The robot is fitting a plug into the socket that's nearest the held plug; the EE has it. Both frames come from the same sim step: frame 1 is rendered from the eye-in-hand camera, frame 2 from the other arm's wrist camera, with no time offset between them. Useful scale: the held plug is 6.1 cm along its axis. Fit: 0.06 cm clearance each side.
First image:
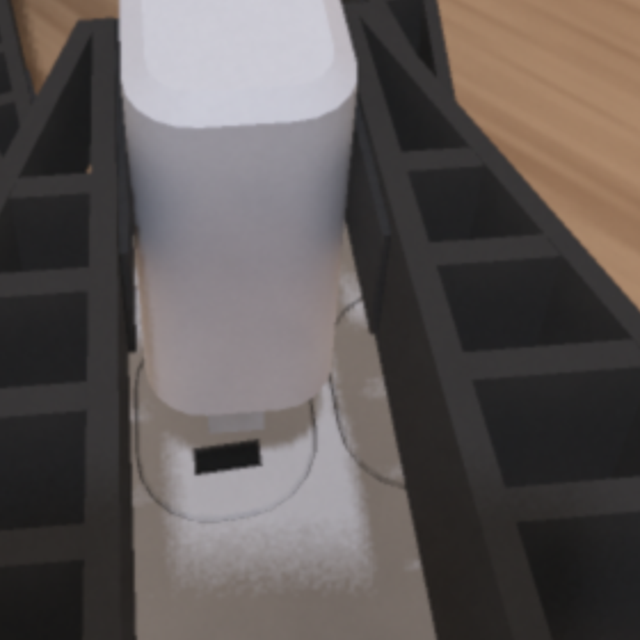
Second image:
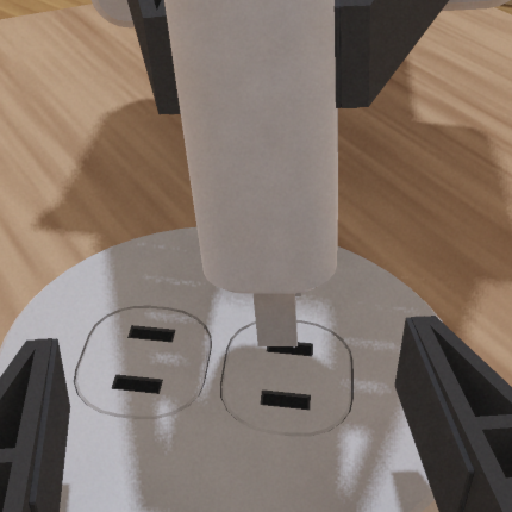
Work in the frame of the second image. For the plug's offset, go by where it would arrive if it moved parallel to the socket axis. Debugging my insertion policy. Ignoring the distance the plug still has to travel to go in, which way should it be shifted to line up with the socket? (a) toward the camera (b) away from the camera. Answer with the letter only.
a
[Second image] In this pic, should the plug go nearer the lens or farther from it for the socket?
Nearer
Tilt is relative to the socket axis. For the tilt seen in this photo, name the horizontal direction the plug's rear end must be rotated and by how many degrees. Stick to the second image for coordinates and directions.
Right, 7°
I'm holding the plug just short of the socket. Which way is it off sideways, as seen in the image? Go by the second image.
Left.
